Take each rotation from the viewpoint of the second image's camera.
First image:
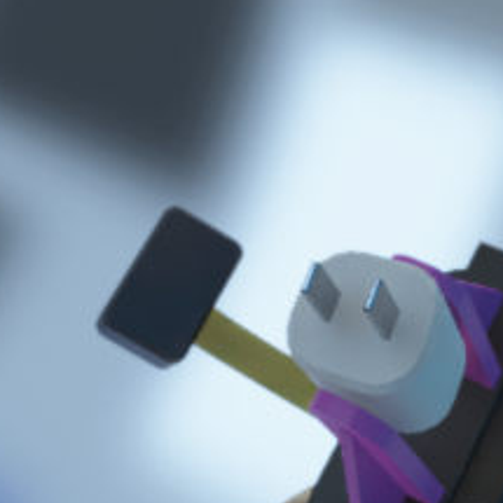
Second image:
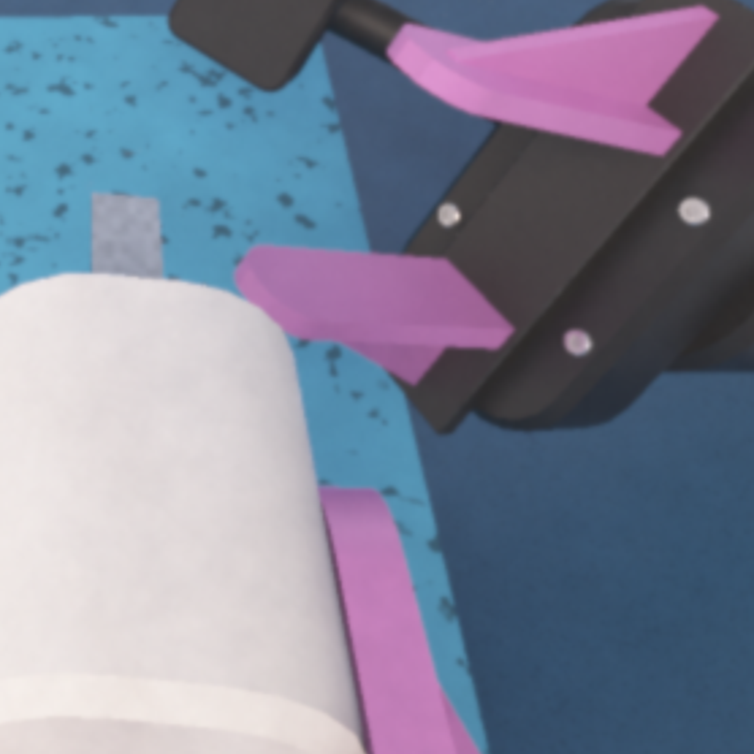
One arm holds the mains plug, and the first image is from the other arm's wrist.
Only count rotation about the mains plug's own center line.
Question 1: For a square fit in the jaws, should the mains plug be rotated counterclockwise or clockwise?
Counterclockwise
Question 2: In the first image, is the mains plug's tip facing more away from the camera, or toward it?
Toward
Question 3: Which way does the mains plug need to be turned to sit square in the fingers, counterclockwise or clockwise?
Counterclockwise
